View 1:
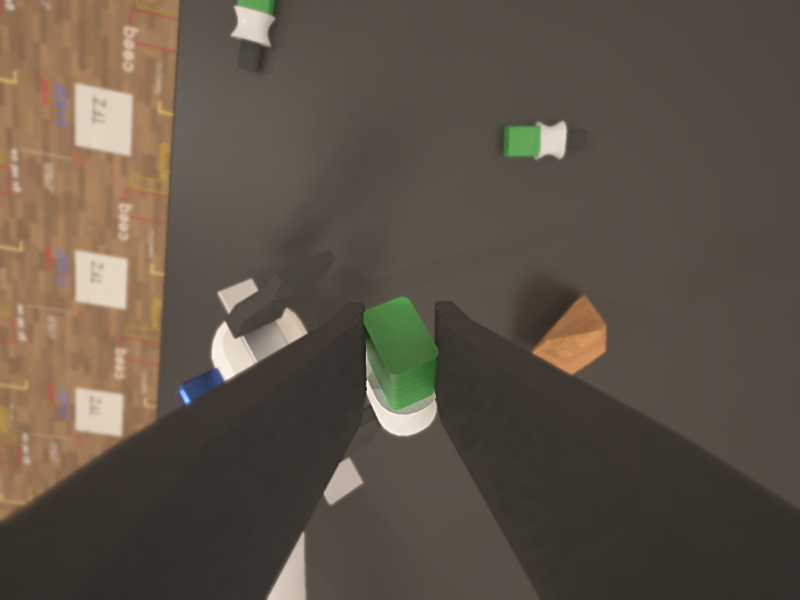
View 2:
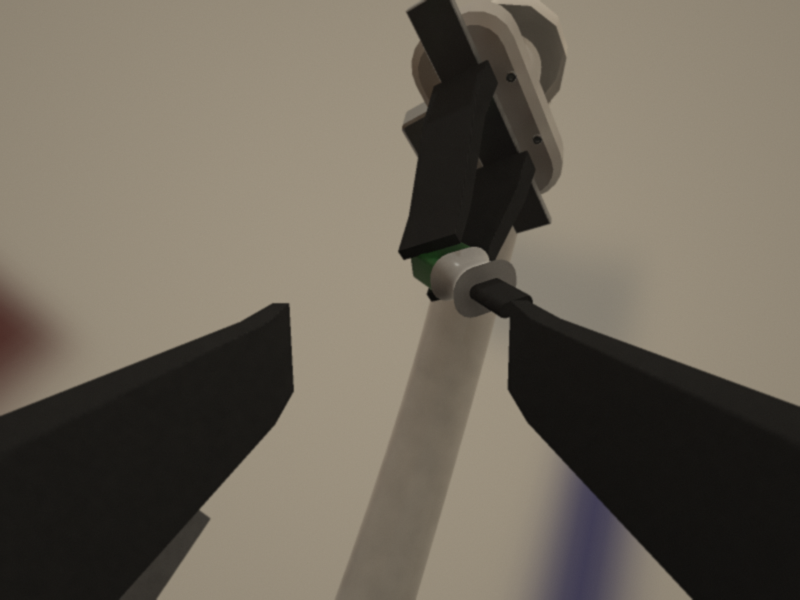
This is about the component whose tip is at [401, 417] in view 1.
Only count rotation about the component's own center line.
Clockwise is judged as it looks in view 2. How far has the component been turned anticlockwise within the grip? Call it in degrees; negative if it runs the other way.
-24
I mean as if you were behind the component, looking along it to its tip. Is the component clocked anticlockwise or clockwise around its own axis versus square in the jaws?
anticlockwise
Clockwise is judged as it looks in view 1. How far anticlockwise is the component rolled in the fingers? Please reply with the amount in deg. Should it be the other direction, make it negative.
24
